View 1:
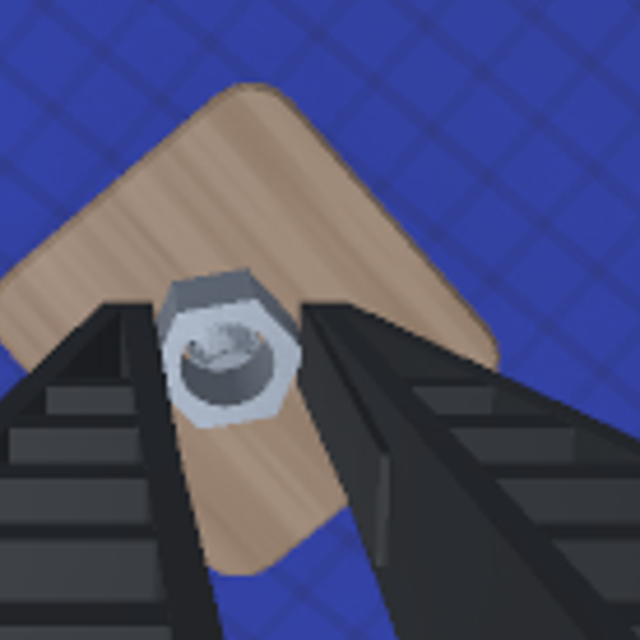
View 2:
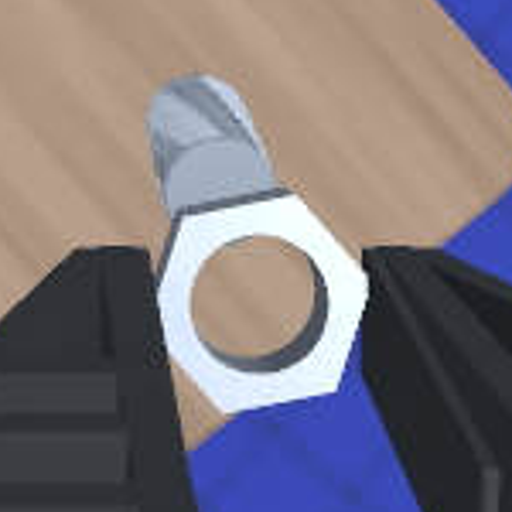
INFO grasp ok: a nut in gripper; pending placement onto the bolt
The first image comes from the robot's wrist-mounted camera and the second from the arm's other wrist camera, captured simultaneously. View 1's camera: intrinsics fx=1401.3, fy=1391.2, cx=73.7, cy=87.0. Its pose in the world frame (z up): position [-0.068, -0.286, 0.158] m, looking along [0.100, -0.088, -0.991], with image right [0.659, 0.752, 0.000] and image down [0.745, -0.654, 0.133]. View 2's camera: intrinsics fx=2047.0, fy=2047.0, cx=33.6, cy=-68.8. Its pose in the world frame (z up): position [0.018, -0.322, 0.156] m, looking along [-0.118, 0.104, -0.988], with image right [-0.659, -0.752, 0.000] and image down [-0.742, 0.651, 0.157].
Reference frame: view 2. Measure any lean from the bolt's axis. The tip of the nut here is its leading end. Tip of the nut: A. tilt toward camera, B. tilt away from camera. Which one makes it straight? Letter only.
A
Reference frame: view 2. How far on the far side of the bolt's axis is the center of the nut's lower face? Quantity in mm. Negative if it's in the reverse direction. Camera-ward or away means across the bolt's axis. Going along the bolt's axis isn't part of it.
6.6
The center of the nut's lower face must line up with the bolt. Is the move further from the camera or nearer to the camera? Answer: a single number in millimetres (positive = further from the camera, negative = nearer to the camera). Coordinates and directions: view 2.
-6.6
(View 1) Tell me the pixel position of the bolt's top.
(236, 386)
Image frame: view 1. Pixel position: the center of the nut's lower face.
(219, 330)
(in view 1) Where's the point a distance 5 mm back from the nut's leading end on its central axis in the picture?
(225, 355)
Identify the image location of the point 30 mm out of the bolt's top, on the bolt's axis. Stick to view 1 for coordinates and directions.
(280, 516)
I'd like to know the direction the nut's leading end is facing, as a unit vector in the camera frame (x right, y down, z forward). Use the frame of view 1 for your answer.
[0.00, -0.33, 0.95]
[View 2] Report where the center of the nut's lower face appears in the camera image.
(248, 290)
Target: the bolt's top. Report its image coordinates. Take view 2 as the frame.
(219, 193)
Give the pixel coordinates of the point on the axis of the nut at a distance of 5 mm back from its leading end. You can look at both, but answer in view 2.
(256, 300)
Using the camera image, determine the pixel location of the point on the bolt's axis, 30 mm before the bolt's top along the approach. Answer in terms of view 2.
(269, 352)
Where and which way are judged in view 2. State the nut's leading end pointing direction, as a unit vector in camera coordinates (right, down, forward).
[0.00, 0.04, 1.00]
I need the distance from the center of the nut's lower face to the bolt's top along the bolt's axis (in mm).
1.5 mm
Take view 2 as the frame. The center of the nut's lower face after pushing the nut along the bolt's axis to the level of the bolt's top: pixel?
(246, 283)
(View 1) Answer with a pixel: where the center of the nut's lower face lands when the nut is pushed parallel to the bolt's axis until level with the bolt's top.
(218, 325)
